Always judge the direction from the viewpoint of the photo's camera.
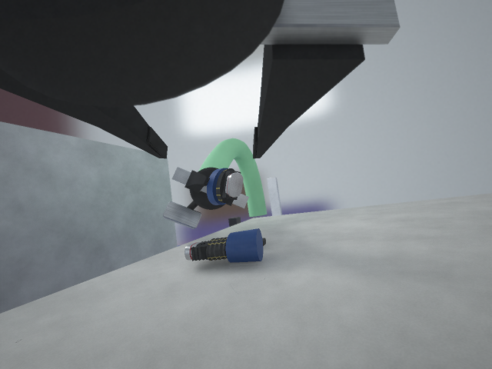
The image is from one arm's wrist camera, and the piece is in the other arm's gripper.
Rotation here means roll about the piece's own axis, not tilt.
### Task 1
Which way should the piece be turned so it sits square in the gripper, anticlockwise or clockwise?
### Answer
clockwise
